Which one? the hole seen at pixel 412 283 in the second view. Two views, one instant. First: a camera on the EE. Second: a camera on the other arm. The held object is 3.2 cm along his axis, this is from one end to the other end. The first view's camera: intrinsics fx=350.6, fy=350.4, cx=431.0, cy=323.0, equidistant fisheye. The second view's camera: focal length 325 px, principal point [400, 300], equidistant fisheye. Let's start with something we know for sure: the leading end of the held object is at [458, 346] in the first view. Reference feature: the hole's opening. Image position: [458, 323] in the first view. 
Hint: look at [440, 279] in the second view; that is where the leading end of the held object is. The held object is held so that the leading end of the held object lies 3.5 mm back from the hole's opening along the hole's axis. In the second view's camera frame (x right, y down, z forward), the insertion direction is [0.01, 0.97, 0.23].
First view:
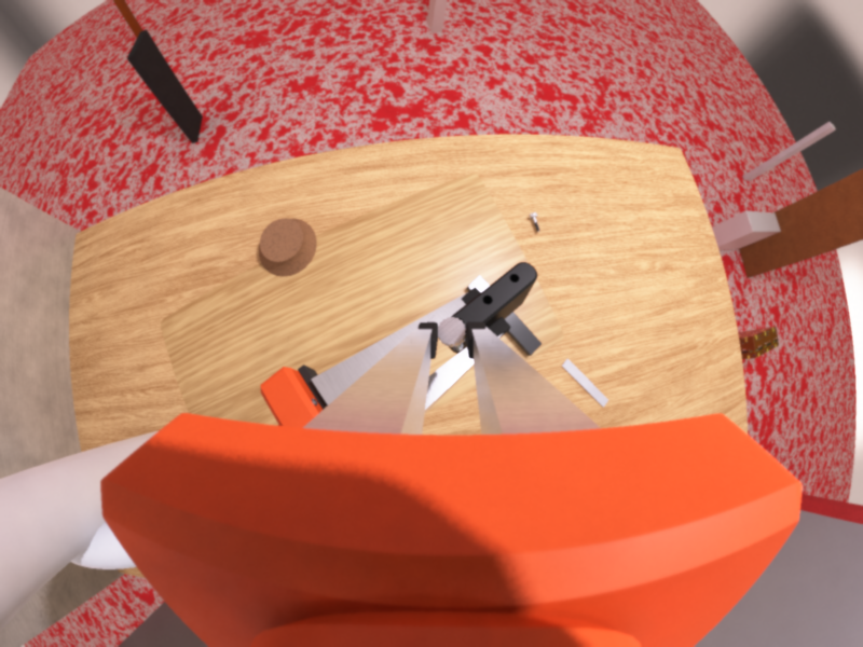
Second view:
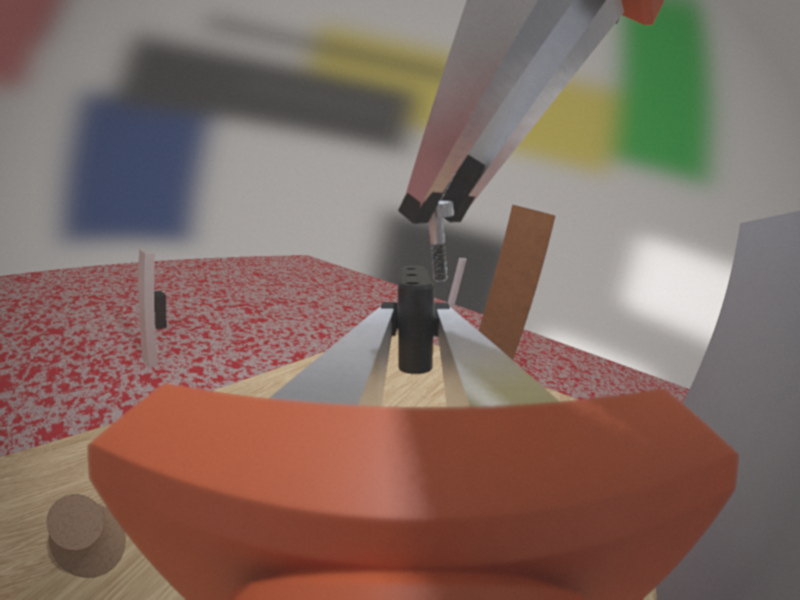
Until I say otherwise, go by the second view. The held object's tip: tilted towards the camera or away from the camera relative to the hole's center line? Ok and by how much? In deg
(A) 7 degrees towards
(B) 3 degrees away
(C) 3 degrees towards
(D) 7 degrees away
D

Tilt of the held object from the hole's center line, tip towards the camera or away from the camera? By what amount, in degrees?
away, 7 degrees

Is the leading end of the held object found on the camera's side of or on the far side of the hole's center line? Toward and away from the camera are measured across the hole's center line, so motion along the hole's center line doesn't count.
camera's side
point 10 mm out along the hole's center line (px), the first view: [459, 317]
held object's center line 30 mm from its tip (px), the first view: [451, 331]
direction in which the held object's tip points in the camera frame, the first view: [0.18, 0.31, 0.93]
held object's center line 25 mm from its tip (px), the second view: [435, 219]
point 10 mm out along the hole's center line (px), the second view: [412, 260]
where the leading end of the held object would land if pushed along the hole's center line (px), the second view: [440, 287]
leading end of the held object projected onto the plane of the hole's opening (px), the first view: [457, 348]

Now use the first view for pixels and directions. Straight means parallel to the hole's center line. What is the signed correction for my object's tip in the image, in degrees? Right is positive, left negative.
-9°
